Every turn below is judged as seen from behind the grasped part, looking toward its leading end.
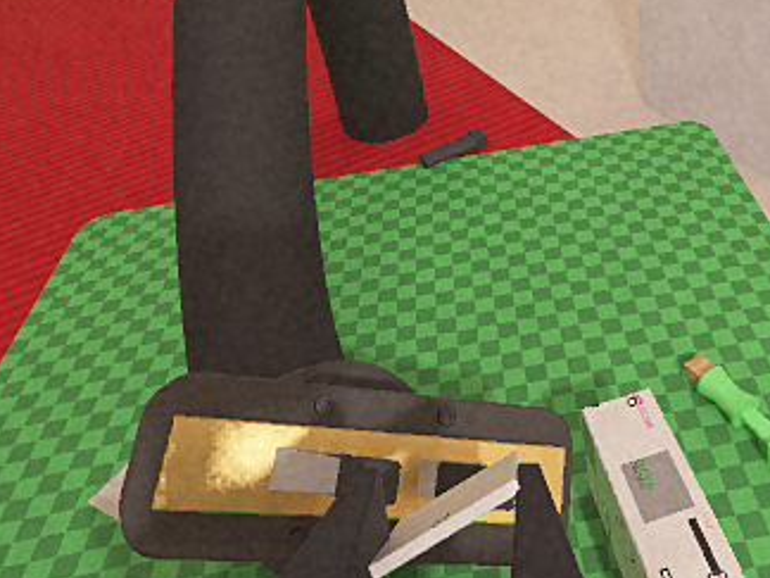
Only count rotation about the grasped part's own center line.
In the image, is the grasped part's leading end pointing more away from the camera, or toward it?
Away

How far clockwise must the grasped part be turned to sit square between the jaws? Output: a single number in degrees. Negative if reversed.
27
